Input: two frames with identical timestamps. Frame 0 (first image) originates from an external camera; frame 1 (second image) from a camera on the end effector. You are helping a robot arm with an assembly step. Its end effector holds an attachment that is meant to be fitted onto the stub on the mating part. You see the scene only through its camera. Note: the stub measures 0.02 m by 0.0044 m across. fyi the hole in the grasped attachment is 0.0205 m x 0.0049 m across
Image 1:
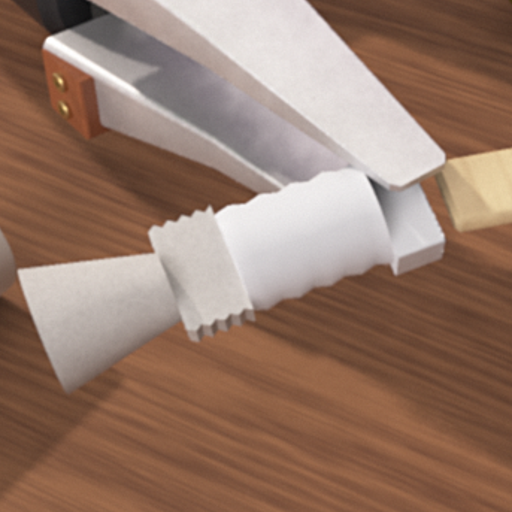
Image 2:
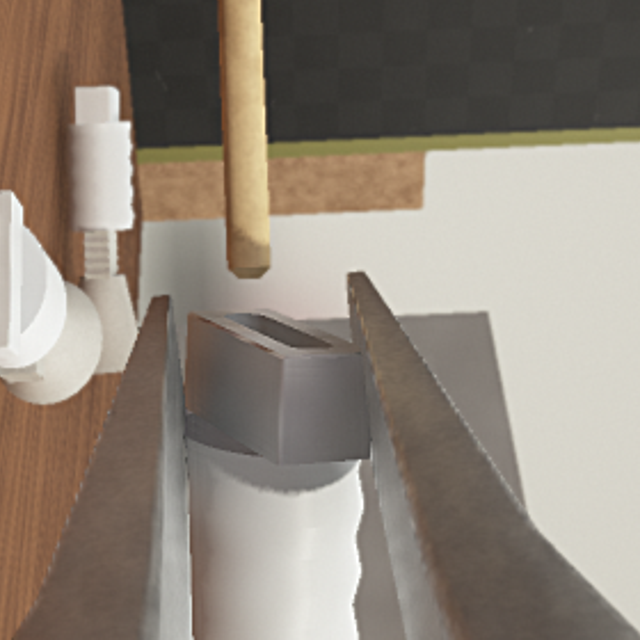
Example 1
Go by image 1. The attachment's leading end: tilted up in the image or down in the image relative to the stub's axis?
up
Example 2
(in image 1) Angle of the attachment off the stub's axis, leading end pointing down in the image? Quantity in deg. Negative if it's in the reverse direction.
-9.4
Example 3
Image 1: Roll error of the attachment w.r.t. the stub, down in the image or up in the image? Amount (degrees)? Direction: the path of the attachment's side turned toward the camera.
down, 23.9 deg
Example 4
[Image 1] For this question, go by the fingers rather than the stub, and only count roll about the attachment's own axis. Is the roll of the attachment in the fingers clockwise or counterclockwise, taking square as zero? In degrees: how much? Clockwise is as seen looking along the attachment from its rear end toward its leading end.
clockwise, 22.7 deg
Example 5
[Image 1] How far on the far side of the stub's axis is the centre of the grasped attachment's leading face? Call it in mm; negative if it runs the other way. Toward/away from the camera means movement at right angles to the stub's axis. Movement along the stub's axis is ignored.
-2
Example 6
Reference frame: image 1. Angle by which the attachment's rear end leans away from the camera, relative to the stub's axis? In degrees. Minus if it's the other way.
-2.6
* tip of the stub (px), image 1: [443, 197]
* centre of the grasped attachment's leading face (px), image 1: [419, 195]
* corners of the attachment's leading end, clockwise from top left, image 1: [395, 130], [446, 240], [442, 259], [393, 153]
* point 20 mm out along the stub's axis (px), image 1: [349, 215]
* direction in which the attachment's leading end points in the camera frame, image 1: [0.91, -0.36, 0.21]
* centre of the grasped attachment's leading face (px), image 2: [276, 330]
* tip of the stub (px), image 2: [250, 278]
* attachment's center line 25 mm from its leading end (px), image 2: [264, 573]
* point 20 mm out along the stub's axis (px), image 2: [257, 477]
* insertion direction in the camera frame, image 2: [-0.04, -0.98, 0.20]
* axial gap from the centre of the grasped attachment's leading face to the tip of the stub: 5 mm
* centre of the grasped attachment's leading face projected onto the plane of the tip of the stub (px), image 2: [274, 277]
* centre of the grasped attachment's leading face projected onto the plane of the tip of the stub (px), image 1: [444, 190]
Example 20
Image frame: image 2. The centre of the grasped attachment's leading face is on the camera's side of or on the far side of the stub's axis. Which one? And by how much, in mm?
far side, 1 mm
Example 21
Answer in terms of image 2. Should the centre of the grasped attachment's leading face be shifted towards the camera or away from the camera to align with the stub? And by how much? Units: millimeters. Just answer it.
towards, 1 mm
